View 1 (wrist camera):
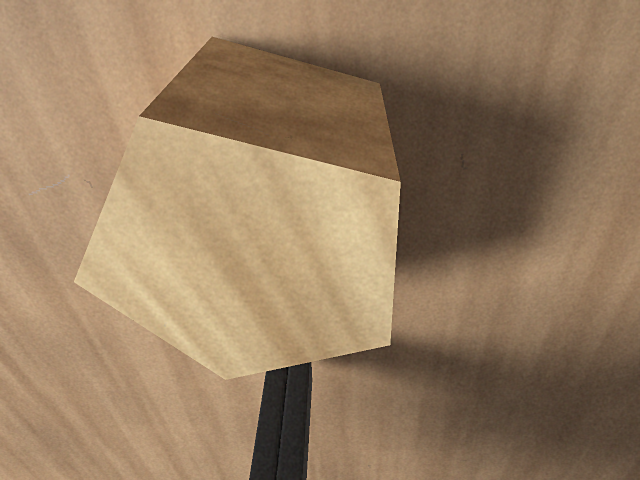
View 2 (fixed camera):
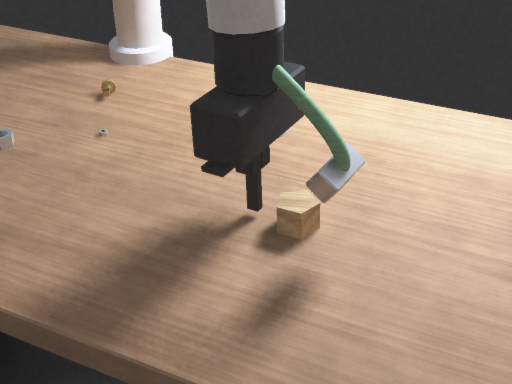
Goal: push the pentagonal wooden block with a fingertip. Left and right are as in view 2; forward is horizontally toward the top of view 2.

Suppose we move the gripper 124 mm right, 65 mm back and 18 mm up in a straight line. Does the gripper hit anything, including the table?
Yes.
